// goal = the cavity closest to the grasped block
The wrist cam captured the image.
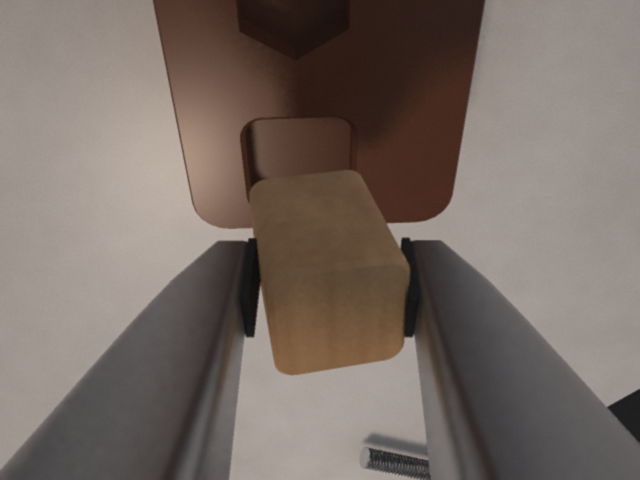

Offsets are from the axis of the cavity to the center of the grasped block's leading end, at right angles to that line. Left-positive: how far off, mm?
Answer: -1.4 mm
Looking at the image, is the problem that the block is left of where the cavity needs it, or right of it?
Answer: It's right of it.
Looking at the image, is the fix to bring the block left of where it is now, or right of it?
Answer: The fix is to bring it left.
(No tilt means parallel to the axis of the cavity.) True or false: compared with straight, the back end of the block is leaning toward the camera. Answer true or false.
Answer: true
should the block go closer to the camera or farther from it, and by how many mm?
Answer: farther from the camera, 1.6 mm
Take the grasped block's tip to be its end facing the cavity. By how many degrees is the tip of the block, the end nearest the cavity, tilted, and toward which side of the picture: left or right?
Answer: 8.9° to the left
